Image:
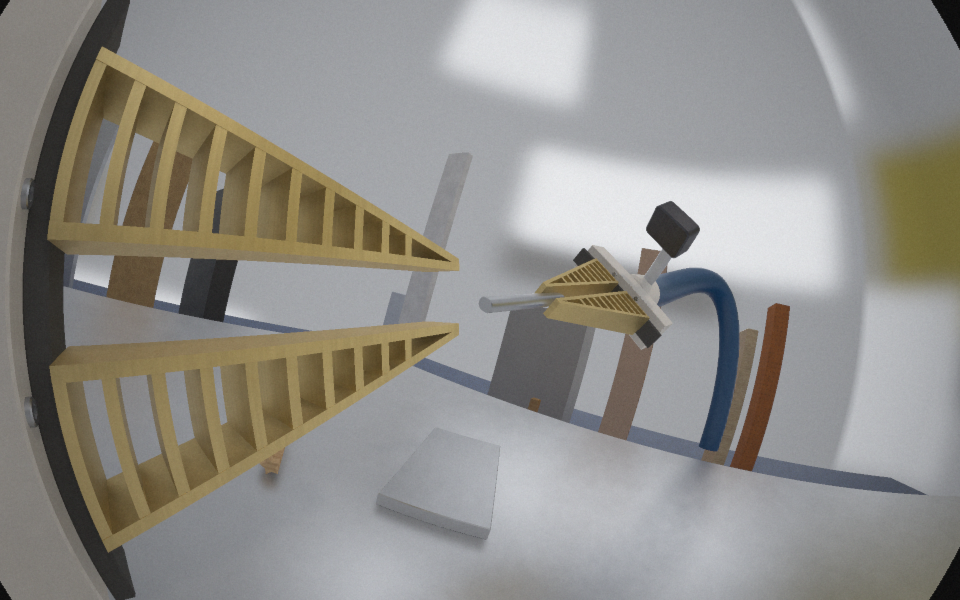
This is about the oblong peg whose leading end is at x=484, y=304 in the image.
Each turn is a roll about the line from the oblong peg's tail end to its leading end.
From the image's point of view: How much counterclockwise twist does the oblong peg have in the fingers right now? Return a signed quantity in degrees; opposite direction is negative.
25
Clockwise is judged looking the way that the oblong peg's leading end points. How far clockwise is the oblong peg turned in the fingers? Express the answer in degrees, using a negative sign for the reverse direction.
25
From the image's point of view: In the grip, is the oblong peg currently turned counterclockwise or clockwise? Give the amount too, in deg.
counterclockwise, 25°
